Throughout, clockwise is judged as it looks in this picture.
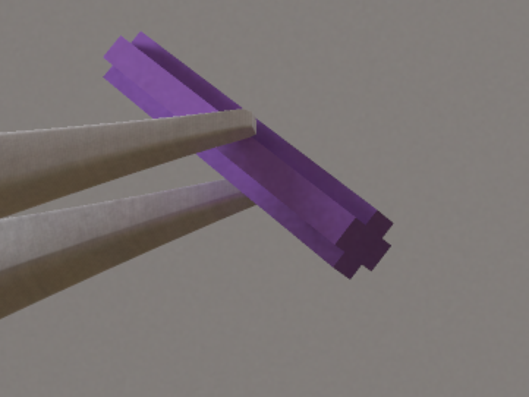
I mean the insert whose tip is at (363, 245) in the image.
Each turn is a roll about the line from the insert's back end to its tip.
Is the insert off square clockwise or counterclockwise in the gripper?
Counterclockwise
